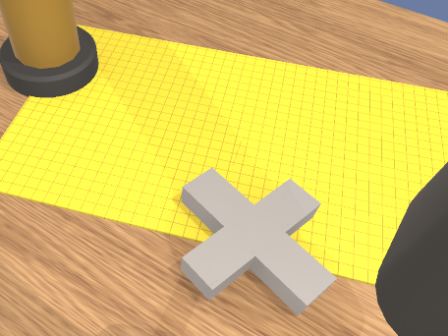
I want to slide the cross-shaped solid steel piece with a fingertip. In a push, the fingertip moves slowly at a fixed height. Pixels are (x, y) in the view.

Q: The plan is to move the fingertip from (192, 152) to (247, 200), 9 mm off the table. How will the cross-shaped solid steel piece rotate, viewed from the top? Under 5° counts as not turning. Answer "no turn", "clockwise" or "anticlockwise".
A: no turn
